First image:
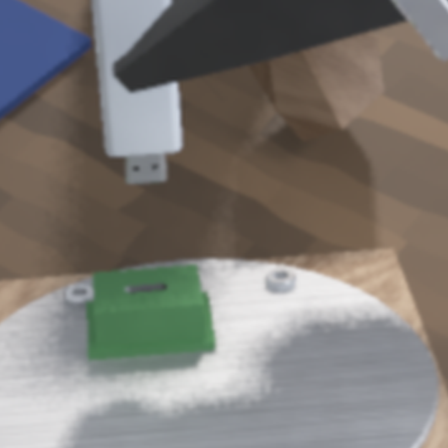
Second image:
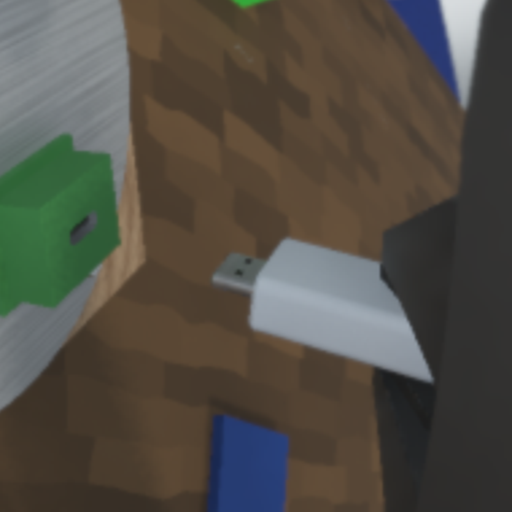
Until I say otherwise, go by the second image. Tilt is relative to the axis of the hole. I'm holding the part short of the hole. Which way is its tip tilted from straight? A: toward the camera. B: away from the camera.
A

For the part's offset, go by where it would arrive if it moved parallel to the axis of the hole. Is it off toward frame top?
No

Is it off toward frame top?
No

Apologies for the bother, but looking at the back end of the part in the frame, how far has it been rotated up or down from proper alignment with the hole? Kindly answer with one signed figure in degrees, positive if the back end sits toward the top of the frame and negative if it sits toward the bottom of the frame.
-6°
